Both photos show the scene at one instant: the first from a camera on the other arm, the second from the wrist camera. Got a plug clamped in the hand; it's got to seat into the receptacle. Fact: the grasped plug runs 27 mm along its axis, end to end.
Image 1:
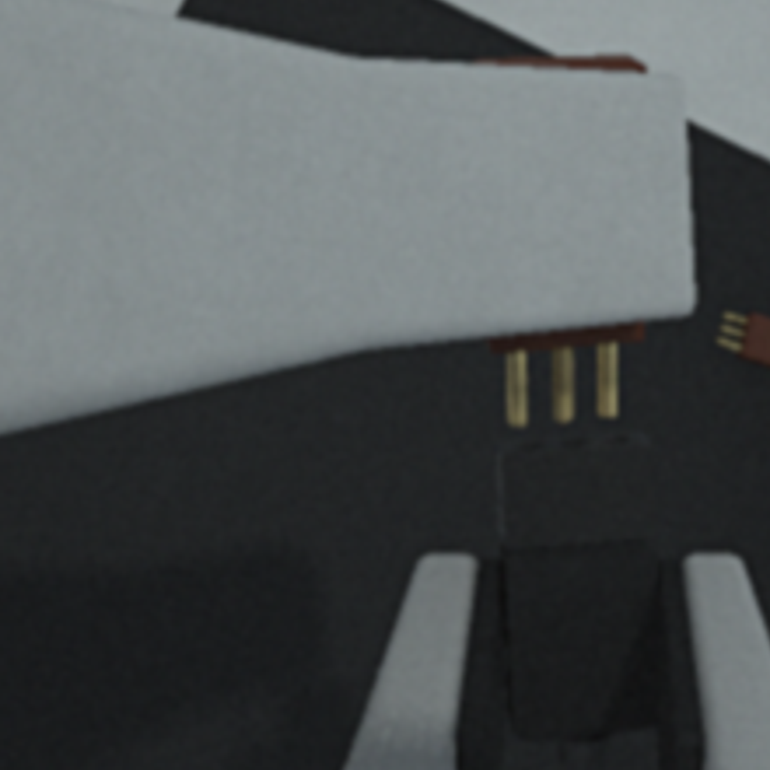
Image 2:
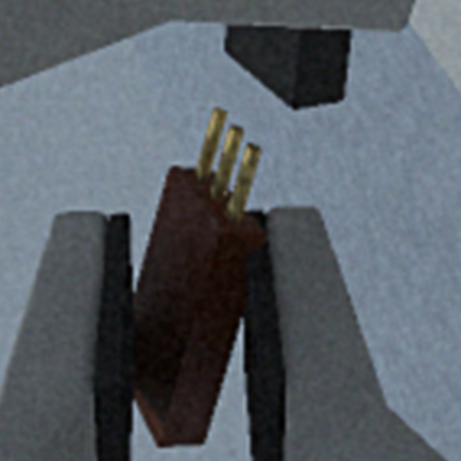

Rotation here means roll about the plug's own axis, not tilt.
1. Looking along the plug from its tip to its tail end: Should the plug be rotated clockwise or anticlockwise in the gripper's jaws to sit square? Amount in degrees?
Clockwise, 22.3°
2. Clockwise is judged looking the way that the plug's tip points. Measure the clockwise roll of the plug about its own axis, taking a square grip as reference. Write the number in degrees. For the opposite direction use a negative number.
22.3
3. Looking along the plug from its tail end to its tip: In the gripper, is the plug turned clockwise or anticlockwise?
Clockwise
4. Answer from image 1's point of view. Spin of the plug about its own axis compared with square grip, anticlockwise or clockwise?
Clockwise
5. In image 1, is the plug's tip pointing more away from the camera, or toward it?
Away
